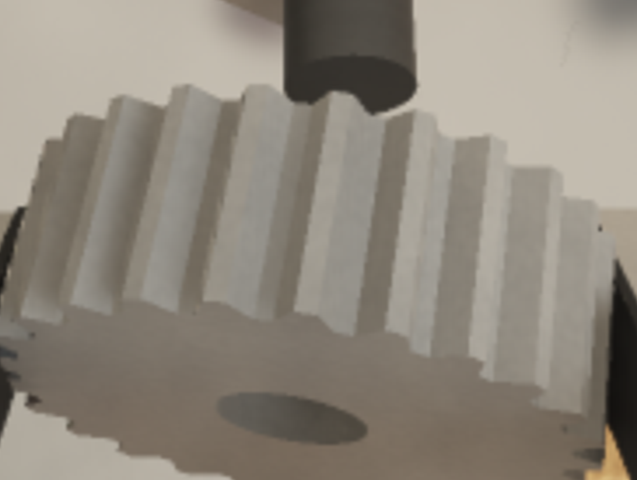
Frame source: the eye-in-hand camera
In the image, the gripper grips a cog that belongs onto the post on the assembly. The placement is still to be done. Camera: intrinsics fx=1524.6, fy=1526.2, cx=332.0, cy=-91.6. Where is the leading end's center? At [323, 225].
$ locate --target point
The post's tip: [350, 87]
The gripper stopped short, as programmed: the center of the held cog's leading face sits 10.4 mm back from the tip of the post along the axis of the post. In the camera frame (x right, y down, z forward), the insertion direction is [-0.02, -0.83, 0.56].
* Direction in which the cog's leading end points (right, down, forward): [0.15, -0.81, 0.56]
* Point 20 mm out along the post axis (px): [357, 345]
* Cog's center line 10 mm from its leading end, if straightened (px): [325, 360]
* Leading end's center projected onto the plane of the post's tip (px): [321, 99]

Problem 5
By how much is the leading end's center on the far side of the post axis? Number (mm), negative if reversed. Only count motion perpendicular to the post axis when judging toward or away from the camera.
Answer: 1.8

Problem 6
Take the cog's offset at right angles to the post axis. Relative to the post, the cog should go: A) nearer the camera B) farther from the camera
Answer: A

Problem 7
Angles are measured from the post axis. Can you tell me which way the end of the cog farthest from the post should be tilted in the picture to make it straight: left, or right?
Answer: Right

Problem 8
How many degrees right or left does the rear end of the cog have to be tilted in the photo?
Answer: 10° right.
